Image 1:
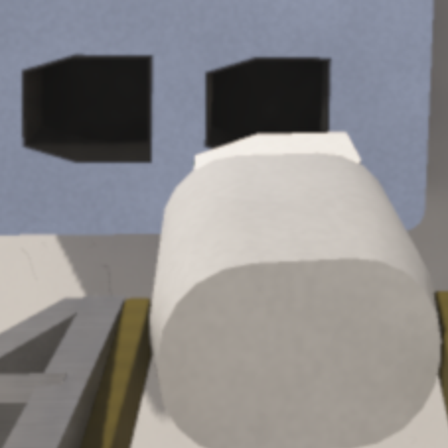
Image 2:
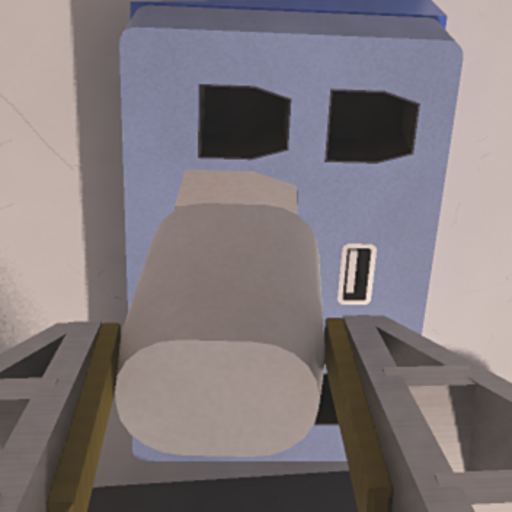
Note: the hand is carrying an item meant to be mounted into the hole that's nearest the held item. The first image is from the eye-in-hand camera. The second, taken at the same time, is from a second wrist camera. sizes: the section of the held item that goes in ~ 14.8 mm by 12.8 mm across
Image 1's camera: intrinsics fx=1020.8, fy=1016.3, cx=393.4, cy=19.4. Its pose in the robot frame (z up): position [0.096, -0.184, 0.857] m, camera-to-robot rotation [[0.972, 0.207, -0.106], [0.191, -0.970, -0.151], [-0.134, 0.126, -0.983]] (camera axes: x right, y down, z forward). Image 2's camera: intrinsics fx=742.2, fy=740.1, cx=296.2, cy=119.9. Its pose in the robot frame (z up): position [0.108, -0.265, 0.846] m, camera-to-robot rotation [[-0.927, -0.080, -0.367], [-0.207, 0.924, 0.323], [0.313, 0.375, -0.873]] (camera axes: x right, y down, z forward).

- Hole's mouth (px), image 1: [267, 110]
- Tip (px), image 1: [271, 196]
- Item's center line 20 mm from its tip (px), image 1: [285, 271]
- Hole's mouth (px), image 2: [244, 123]
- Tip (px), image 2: [241, 212]
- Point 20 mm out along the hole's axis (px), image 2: [242, 172]
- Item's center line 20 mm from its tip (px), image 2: [229, 300]
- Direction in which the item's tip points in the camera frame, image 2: [-0.01, -0.38, 0.93]
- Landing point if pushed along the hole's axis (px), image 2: [244, 118]
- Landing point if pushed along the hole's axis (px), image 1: [268, 117]

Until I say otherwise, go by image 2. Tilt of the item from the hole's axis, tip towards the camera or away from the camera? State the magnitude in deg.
0.0 degrees

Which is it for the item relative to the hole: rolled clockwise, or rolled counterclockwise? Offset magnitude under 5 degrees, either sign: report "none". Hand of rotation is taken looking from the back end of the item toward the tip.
none

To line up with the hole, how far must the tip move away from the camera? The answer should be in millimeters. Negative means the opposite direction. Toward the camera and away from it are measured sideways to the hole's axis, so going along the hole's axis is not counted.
+1.0

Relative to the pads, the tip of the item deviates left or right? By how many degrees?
4.6 degrees right

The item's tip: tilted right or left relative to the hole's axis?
Right

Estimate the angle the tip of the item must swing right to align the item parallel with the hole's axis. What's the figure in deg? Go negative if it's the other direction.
-2.6
